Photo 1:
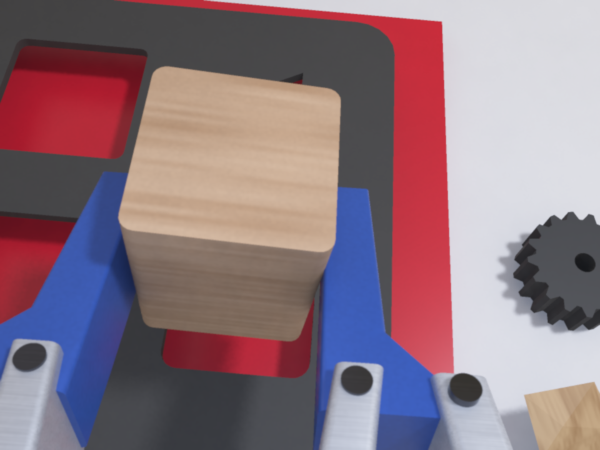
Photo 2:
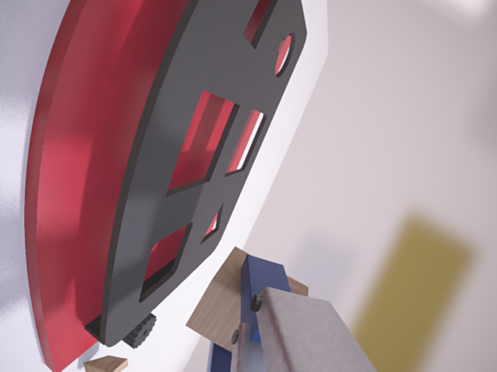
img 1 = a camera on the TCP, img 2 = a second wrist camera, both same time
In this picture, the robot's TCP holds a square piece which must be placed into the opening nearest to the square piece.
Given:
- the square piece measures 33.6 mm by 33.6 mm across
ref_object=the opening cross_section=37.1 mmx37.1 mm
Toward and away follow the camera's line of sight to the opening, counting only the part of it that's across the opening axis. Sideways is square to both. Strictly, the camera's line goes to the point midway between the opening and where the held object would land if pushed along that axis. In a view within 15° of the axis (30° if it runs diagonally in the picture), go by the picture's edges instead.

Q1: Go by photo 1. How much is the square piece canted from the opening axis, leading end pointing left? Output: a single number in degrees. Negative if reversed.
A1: 5
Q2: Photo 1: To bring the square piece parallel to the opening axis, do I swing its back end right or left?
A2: left
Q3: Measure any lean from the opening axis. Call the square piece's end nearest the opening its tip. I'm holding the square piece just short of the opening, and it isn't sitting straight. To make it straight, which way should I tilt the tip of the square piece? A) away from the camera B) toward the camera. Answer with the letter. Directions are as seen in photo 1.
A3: A
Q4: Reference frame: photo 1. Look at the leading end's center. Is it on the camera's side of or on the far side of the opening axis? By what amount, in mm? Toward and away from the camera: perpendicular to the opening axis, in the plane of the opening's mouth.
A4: 0 mm
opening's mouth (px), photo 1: (242, 301)
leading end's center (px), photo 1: (230, 262)
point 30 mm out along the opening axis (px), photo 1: (236, 253)
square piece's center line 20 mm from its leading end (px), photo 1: (233, 218)
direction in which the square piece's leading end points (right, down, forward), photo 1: [-0.13, 0.49, 0.86]
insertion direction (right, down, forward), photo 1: [-0.04, 0.45, 0.89]
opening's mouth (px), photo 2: (166, 261)
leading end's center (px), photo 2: (210, 285)
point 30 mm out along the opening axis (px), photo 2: (219, 293)
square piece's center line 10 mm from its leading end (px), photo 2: (229, 296)
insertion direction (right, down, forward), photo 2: [-0.88, -0.43, 0.18]
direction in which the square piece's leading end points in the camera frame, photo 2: [-0.86, -0.50, 0.11]
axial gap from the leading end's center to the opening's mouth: 25 mm
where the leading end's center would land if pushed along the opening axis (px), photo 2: (167, 259)
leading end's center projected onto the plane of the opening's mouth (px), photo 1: (236, 300)
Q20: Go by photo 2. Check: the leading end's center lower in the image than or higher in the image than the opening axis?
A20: higher
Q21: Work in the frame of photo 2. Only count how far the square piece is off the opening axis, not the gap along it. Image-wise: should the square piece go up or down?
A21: Down
